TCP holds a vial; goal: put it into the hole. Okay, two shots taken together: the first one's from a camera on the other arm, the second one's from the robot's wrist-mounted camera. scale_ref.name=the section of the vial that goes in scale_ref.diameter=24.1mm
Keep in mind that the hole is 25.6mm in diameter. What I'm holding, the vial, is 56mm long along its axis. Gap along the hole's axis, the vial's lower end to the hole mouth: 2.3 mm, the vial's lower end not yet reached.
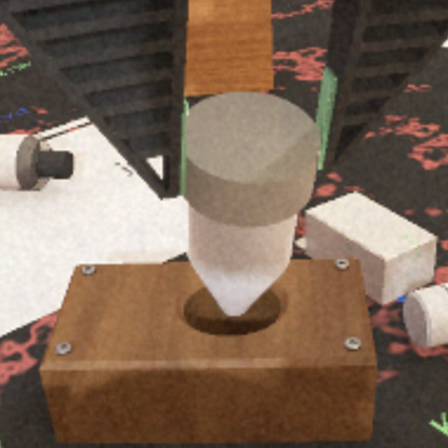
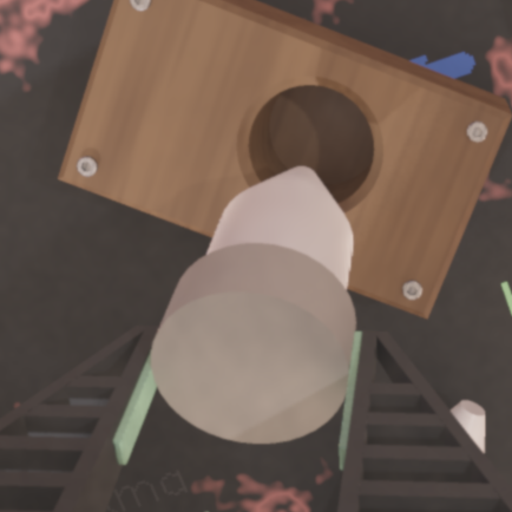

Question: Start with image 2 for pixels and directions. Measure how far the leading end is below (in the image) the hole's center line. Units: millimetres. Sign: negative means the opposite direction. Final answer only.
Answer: +6
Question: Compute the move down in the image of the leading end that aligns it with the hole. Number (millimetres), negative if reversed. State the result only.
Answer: -6
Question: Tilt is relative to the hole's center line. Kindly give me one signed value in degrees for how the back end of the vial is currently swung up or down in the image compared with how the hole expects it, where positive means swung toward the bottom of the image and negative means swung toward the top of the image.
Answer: +17°
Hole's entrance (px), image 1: [231, 301]
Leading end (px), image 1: [233, 307]
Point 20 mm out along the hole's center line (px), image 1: [228, 234]
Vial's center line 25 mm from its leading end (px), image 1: [239, 239]
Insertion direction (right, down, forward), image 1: [0.03, 0.81, 0.58]
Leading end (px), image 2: [302, 179]
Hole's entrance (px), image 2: [309, 149]
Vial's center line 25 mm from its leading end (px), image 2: [283, 250]
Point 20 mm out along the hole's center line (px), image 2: [294, 170]
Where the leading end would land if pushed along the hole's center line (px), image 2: [304, 177]
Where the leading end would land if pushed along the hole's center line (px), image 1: [234, 314]
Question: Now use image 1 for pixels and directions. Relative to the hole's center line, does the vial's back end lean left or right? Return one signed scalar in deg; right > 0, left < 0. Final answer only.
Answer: +5
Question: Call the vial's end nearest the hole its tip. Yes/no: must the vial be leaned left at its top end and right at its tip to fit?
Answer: yes
